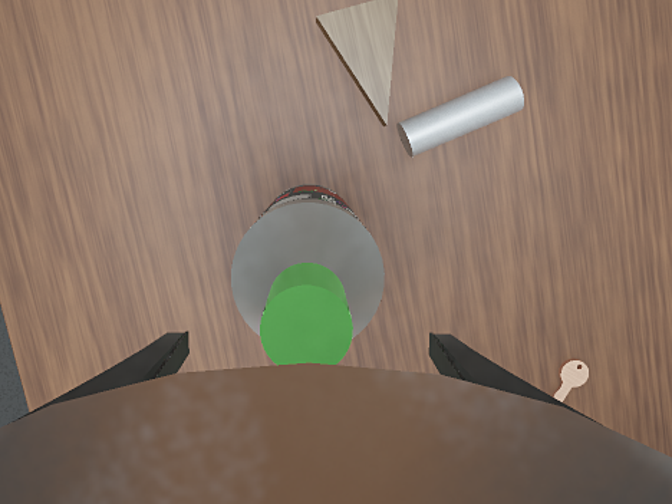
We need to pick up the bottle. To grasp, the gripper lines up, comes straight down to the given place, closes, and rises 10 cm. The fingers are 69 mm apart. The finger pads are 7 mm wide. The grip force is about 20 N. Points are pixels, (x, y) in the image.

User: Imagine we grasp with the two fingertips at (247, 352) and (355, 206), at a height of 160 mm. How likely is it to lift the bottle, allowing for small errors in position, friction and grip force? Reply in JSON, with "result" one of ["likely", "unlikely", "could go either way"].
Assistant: {"result": "likely"}
